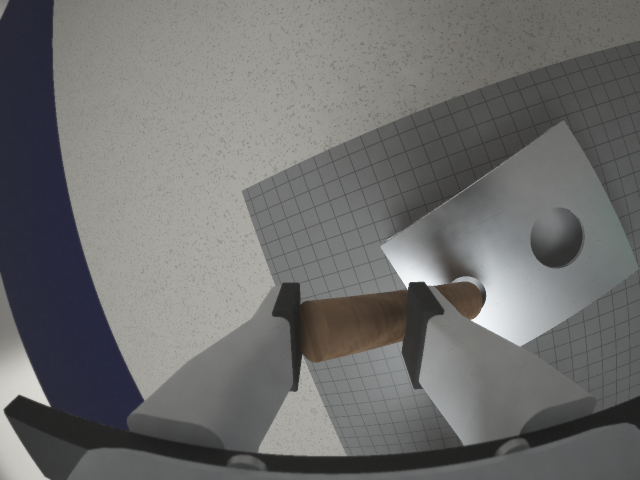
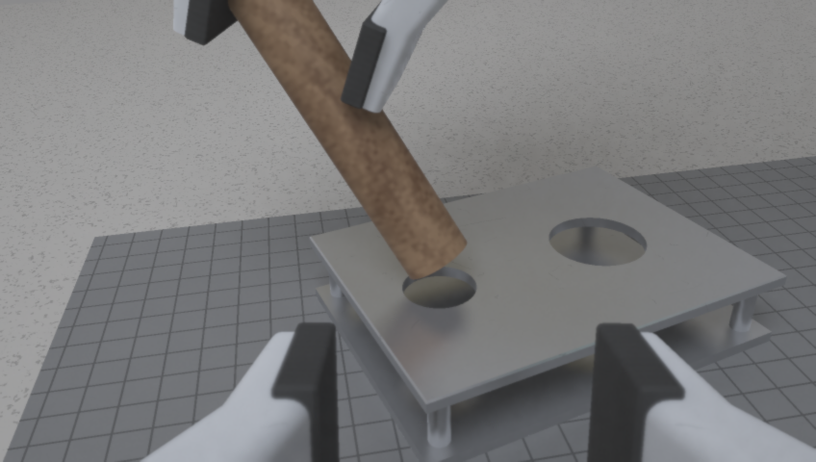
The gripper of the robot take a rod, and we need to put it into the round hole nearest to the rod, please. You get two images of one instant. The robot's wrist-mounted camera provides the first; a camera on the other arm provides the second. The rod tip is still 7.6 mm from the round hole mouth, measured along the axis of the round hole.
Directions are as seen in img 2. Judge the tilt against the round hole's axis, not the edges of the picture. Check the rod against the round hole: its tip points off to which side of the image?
Right

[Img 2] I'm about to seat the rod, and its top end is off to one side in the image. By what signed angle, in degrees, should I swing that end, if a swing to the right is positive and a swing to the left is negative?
31.1°

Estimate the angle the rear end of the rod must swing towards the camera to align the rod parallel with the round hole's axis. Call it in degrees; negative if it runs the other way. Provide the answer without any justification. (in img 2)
+14.0

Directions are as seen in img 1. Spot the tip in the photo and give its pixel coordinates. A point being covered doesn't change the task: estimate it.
(465, 301)

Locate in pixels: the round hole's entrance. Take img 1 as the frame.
(465, 296)

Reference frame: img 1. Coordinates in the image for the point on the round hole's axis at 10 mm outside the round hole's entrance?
(466, 304)

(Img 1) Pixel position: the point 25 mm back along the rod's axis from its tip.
(429, 309)

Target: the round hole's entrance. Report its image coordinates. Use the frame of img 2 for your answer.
(439, 286)

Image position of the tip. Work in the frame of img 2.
(438, 259)

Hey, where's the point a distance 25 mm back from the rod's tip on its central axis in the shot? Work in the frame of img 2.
(381, 173)

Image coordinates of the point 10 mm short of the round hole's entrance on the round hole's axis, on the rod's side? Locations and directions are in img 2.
(438, 251)

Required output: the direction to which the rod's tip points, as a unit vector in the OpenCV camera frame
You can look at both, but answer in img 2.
[0.54, 0.82, 0.21]

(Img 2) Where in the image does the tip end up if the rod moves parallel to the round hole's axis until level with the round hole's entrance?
(438, 285)

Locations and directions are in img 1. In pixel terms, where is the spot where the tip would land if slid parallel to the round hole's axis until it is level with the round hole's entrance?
(465, 295)
